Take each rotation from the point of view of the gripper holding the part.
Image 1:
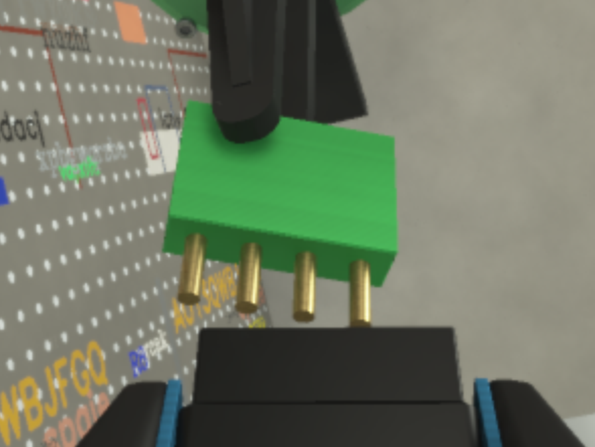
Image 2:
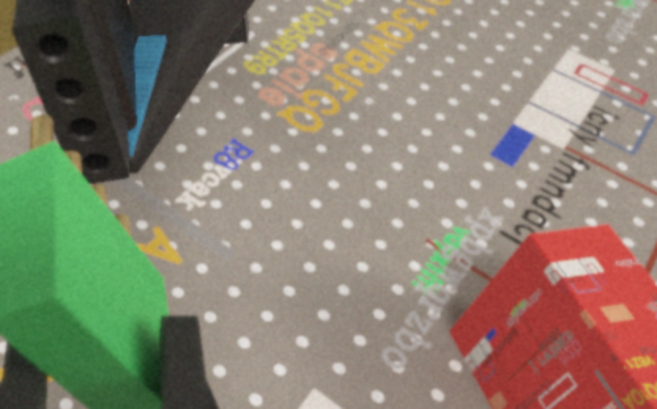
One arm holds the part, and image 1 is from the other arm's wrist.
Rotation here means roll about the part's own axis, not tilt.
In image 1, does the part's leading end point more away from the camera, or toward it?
Toward

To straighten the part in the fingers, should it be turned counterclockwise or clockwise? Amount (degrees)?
Clockwise, 28 degrees
